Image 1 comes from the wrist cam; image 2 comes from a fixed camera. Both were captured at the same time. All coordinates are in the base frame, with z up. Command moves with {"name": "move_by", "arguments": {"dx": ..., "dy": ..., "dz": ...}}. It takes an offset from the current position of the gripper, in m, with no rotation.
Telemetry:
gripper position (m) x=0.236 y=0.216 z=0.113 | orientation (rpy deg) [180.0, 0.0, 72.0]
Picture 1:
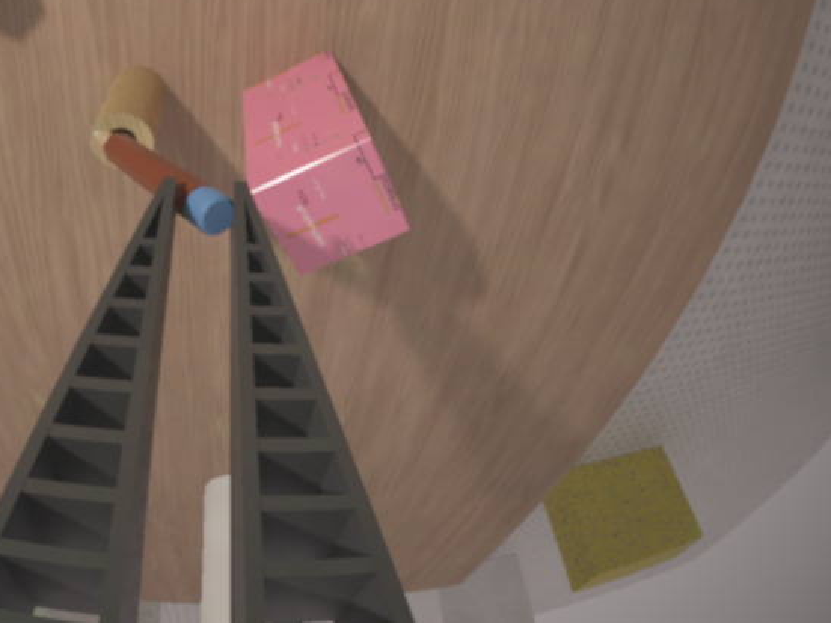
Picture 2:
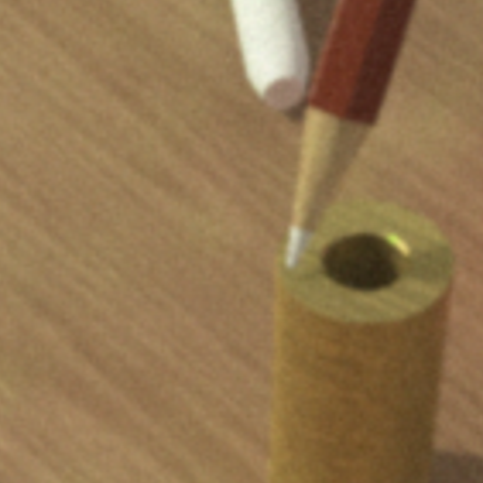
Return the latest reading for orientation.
[180.0, 0.0, 72.0]

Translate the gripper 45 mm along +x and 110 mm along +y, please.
{"name": "move_by", "arguments": {"dx": 0.045, "dy": 0.110, "dz": 0.000}}
